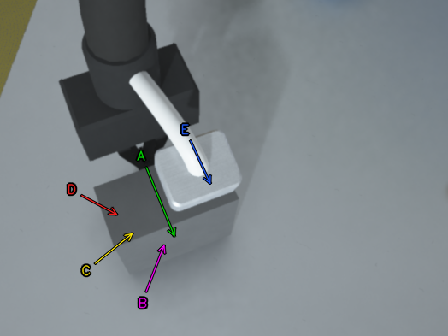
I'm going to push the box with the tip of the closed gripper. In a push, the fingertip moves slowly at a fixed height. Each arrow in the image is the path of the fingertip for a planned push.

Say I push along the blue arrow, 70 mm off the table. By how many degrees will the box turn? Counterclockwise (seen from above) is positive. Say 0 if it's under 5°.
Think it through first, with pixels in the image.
The push goes from [190, 140] to [210, 183].
In the image, it goes mostly down.
The center of mass is at [168, 213]. Projected to the push's height, it's at [167, 204].
The push's line passes right of the center of mass.
Pushing down, right of the center of mass, turns it clockwise.
Answer: -24
